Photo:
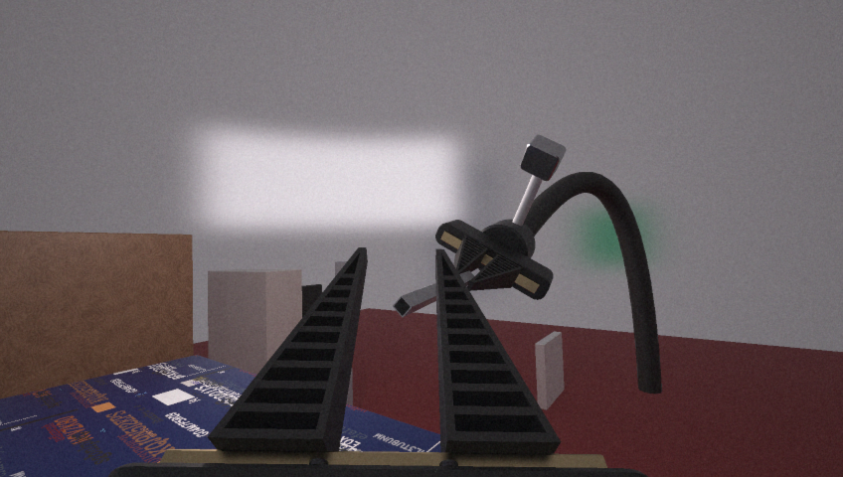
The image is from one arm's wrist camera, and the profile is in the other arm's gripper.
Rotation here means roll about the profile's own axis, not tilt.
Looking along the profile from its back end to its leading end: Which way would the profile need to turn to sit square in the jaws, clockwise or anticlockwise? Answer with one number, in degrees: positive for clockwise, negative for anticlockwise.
13
